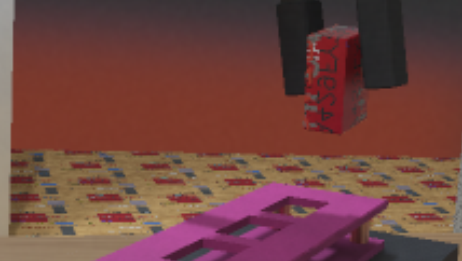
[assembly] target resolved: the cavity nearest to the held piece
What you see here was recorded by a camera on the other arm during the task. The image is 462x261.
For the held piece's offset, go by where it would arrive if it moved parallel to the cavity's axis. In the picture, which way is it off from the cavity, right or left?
right
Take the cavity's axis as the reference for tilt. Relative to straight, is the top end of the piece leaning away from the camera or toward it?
It leans 5 degrees toward the camera.
